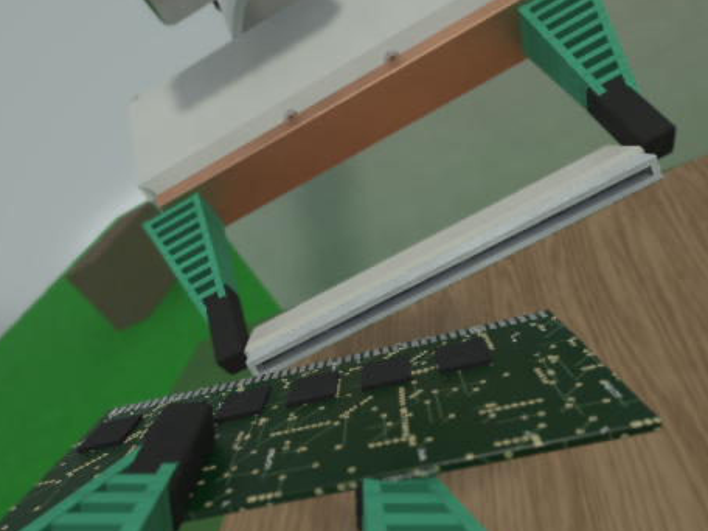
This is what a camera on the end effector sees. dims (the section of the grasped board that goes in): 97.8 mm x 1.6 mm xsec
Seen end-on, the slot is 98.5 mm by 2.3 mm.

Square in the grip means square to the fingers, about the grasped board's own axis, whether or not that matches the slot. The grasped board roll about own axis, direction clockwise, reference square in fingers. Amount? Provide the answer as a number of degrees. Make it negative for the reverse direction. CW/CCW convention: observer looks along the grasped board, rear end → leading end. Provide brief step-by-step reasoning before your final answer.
Across its leading end, its midline runs from (121, 410) to (536, 315)
Square in the fingers, that would run from (107, 360) to (537, 370)
So it's rolled about 15° counterclockwise
Final answer: -15

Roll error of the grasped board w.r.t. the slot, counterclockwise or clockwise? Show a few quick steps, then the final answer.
Across its leading end, its midline runs from (121, 410) to (536, 315)
Matched to the slot, that would run from (142, 448) to (522, 267)
So it's rolled about 13° clockwise
Final answer: Clockwise

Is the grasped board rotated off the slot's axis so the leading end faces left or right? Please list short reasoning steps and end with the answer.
Leading end at (317, 365)
30 mm back along its center line: (300, 432)
If it were straight, that would be at (311, 433)
The difference has a component of 10.3 px left
At about 5.97 px/mm, that's 10.3 / 5.97 = 1.7 mm
Its rear end leans asin(1.7 / 30) = 3° that way, so its leading end points right
Final answer: Right

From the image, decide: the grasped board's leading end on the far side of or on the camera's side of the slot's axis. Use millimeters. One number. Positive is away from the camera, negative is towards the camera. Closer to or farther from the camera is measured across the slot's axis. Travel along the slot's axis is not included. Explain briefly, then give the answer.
Leading end at (317, 365), slot at (442, 276)
Gap along the axis ≈ 14.2 mm
Pushed straight in, it lands at (319, 342)
Its miss has a component of 35.9 px away from the camera
Scale that way ≈ 4.1 px/mm
Offset = 35.9 / 4.1 = 8.8 mm
Final answer: 8.8
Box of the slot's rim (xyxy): [261, 169, 645, 370]
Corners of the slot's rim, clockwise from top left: (261, 362), (642, 169), (645, 179), (266, 370)
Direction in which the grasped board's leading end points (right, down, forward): [0.06, -0.33, 0.94]
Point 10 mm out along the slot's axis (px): (451, 287)
